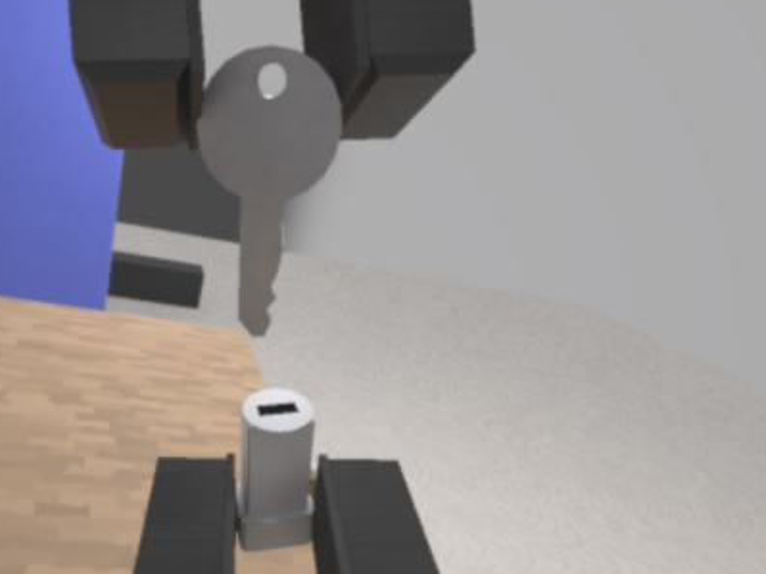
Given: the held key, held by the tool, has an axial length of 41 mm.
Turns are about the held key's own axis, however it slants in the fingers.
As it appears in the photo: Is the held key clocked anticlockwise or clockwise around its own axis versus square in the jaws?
clockwise
